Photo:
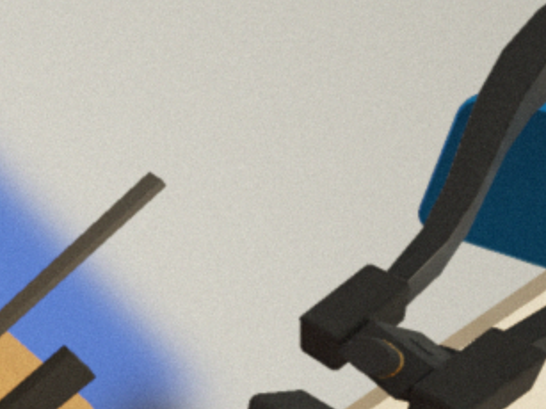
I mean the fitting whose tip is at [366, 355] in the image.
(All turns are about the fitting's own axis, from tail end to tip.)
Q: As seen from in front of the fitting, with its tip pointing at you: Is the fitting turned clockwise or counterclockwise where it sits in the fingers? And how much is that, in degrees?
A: 8° clockwise
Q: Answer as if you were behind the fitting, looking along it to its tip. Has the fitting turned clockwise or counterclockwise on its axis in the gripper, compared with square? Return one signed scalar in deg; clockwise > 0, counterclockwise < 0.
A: -8
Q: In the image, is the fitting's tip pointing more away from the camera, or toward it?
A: Toward
